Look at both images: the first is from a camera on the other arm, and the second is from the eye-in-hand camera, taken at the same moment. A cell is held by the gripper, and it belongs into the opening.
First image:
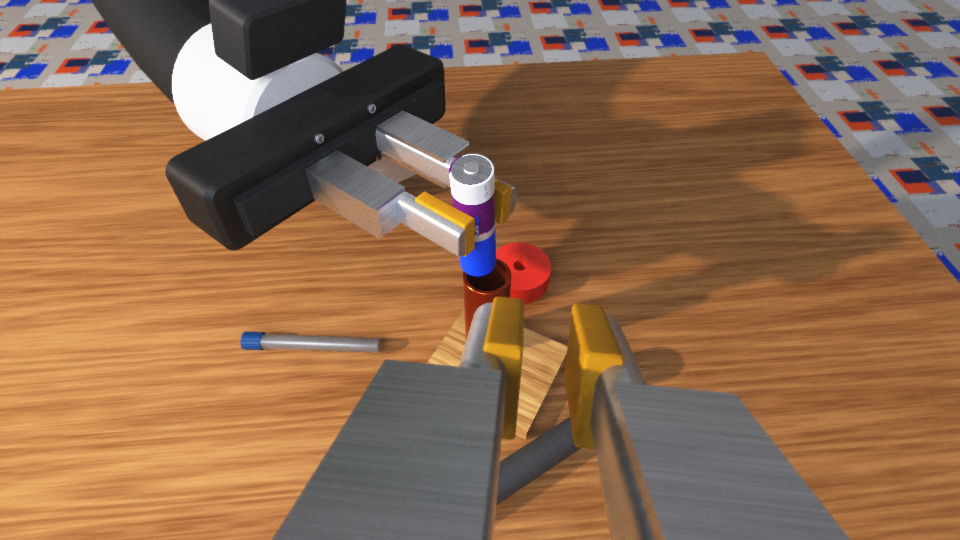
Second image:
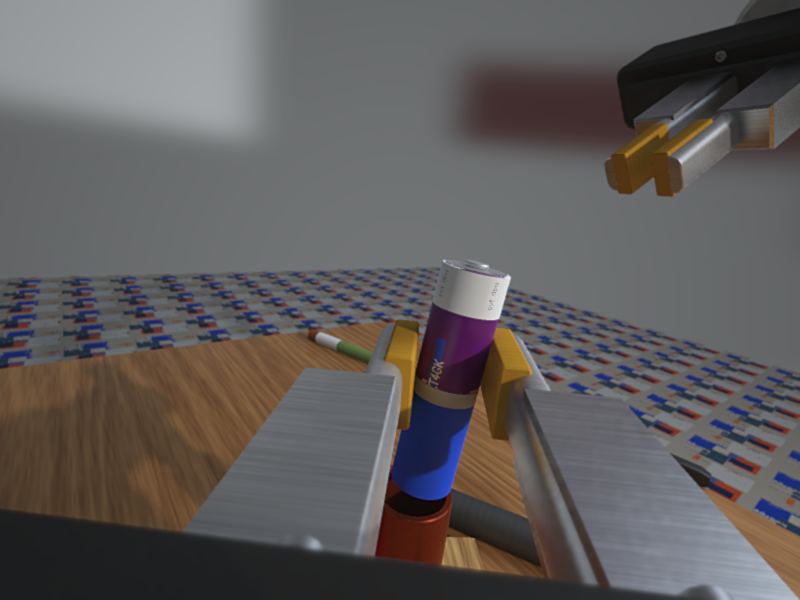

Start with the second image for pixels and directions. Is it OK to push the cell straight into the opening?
No. Tilt the cell's top 6 deg left and 2 deg toward the camera, pivoting on its lower end. Move the cell 1.8 mm left and 4.6 mm away from the camera. Then push it straight in.
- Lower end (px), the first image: (478, 261)
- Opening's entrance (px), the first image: (487, 274)
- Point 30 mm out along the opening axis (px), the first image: (487, 234)
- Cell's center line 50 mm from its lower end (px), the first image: (473, 194)
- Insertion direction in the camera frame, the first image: [0.00, 0.64, 0.77]
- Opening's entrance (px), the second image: (413, 491)
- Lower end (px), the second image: (420, 478)
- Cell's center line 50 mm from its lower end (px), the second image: (462, 321)
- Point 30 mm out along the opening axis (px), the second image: (425, 405)
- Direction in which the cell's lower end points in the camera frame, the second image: [-0.21, 0.95, 0.22]
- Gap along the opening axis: 8.4 mm
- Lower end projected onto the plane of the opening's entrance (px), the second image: (417, 502)
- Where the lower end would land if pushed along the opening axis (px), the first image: (478, 272)
